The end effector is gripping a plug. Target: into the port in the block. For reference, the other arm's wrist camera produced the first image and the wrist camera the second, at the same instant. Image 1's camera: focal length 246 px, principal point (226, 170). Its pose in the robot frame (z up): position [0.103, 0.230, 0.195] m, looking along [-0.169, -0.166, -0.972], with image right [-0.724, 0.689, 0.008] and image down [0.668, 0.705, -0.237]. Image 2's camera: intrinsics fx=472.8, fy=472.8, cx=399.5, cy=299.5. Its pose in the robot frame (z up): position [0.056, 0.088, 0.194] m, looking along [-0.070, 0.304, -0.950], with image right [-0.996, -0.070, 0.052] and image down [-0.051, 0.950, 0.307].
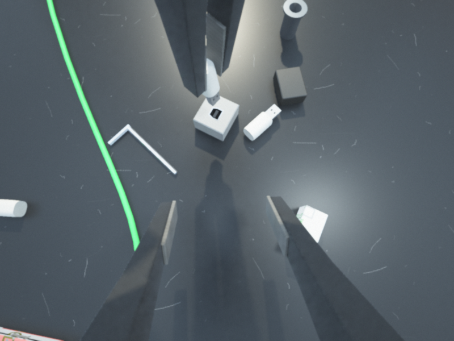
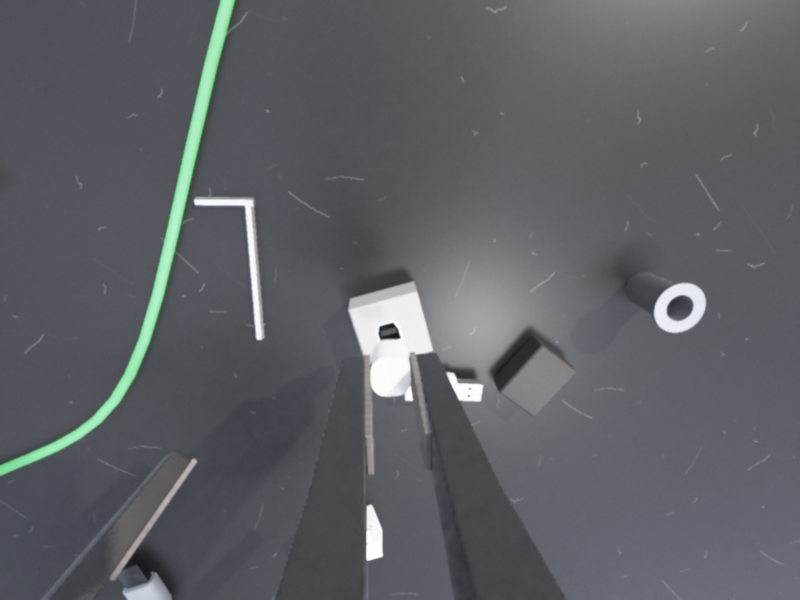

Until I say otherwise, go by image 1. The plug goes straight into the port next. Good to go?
No. Tilt the plug's tail end 7° right and 6° to the near side, pivoting on its tip. Twist it 14° counterclockwise, as seen from its tail end. Shift the plug 1 mm right and 1 mm to the near side. Then guide it straight in.
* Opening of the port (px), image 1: (215, 113)
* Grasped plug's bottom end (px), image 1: (213, 100)
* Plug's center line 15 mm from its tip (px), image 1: (209, 86)
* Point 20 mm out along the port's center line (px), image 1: (214, 100)
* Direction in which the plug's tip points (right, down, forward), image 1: [0.13, 0.33, 0.94]
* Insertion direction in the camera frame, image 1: [-0.01, 0.24, 0.97]
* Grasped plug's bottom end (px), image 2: (389, 348)
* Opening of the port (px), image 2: (388, 332)
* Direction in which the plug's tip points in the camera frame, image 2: [-0.03, -0.15, 0.99]
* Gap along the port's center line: 19 mm
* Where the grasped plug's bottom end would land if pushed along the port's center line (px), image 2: (388, 329)
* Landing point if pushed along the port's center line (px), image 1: (214, 112)
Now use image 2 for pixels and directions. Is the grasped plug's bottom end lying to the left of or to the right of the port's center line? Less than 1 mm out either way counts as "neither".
neither
